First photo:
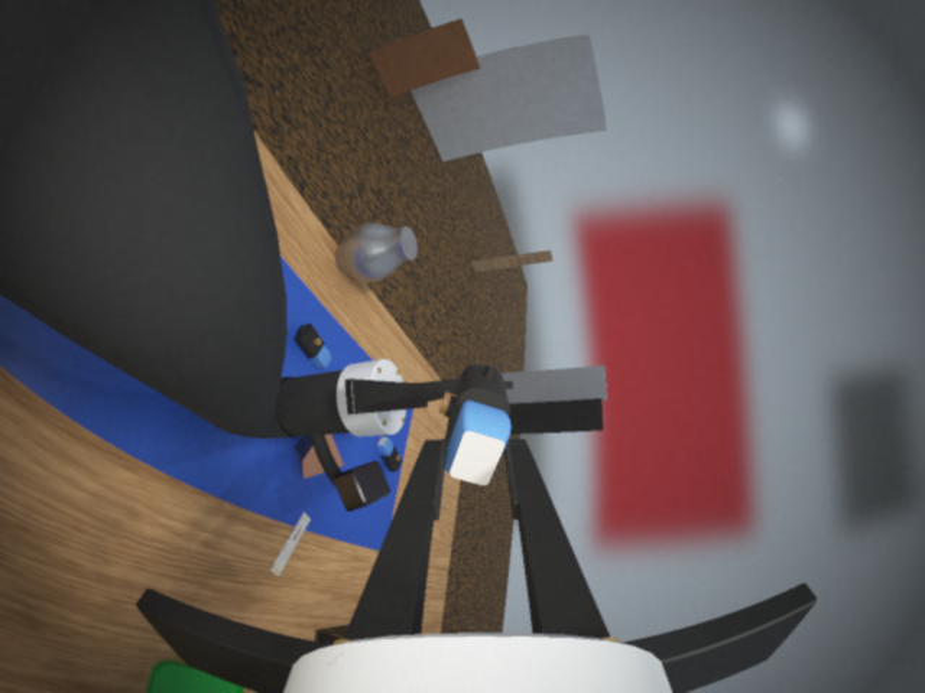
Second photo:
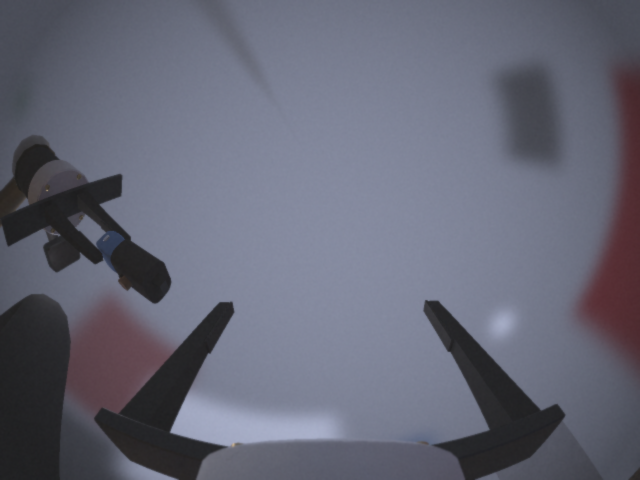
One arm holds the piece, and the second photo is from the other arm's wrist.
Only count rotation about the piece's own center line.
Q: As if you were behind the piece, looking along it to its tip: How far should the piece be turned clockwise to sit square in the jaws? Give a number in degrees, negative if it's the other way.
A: -19.1
